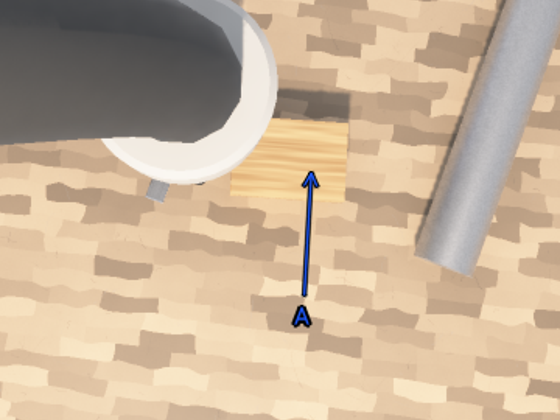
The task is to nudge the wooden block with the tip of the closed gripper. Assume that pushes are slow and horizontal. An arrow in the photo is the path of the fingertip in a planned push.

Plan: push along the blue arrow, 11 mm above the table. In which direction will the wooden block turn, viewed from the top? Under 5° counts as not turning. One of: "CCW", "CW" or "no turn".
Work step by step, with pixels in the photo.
The push goes from (304, 295) to (311, 173).
In the photo, it goes mostly up.
The center of mass is at (288, 160).
The push's line passes right of the center of mass.
Pushing up, right of the center of mass, turns it counterclockwise.
Answer: CCW
